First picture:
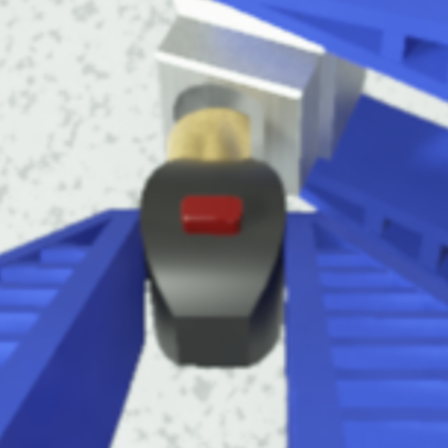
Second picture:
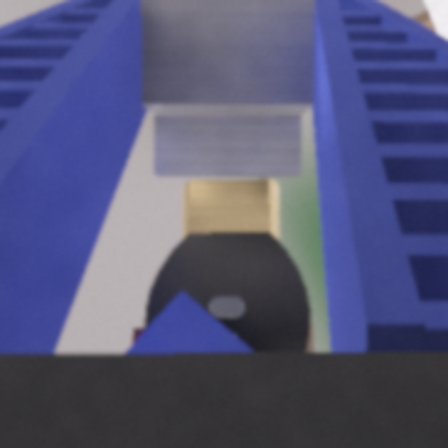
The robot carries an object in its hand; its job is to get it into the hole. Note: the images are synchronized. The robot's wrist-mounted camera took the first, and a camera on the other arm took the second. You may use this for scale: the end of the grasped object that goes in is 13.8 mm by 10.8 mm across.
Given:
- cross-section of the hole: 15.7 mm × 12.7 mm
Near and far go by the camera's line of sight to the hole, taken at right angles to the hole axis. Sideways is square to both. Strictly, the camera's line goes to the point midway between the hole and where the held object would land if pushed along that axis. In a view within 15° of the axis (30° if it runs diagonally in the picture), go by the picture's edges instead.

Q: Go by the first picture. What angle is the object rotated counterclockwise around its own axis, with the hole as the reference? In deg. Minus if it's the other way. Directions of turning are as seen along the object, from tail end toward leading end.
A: 0.0
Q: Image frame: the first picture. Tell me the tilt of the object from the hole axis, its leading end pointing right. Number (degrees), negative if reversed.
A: -18.7
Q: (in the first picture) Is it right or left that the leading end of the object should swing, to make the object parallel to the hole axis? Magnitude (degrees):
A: 18.7 degrees right
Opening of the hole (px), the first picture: (228, 130)
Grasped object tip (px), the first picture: (220, 143)
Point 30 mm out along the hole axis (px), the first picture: (137, 301)
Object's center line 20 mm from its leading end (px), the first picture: (215, 266)
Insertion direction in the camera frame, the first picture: [0.31, -0.78, 0.55]
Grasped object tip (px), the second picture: (230, 183)
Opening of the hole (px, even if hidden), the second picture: (231, 165)
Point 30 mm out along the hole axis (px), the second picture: (230, 369)
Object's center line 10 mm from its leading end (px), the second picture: (230, 253)
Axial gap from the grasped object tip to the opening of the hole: 3 mm
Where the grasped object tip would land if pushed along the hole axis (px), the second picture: (231, 165)
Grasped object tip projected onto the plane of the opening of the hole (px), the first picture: (228, 129)
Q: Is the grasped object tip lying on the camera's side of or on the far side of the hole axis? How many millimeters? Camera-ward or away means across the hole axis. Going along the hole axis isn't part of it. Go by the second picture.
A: 0 mm
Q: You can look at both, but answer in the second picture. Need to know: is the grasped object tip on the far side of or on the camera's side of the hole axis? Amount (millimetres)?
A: 0 mm
